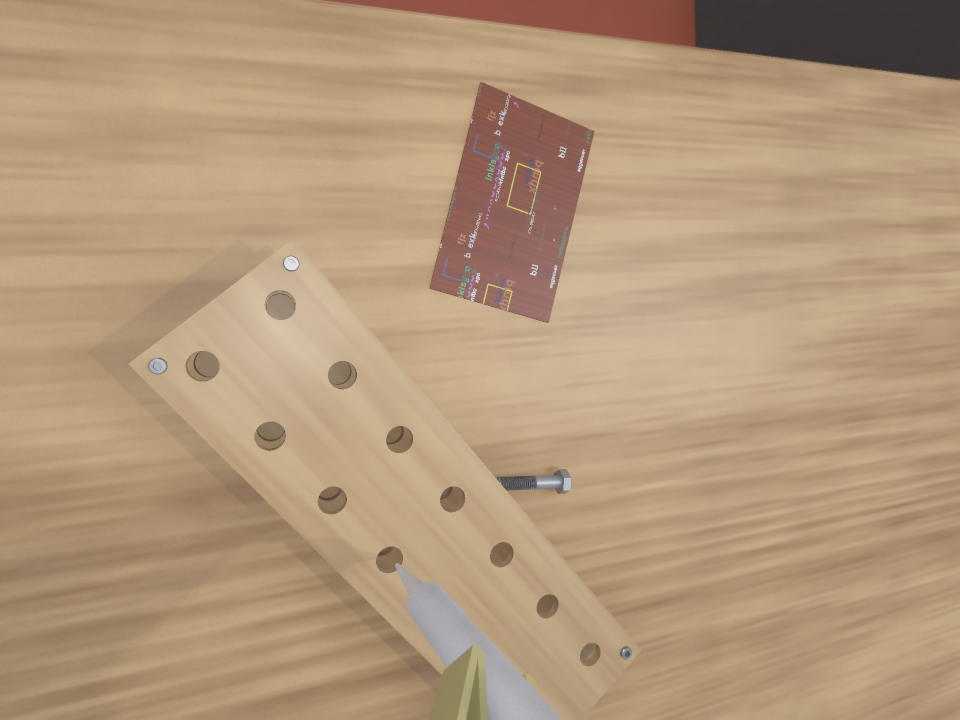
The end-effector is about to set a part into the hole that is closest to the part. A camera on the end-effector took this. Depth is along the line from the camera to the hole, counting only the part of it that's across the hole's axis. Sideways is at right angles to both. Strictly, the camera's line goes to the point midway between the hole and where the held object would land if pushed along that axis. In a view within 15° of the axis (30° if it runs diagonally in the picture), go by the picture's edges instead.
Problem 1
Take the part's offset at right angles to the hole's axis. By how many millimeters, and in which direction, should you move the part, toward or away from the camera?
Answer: 1.0 mm away from the camera
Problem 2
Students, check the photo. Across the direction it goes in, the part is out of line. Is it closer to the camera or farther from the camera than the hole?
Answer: Closer
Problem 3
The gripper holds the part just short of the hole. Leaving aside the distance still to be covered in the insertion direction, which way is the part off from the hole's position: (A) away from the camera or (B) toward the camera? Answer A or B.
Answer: B
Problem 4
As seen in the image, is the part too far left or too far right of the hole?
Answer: Too far right
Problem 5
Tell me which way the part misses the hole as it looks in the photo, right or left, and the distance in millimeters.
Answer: Right, 1.4 millimeters
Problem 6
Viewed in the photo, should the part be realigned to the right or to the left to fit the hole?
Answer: Left
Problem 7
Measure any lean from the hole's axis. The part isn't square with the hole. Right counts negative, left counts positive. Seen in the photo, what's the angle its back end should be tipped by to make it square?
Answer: 5°
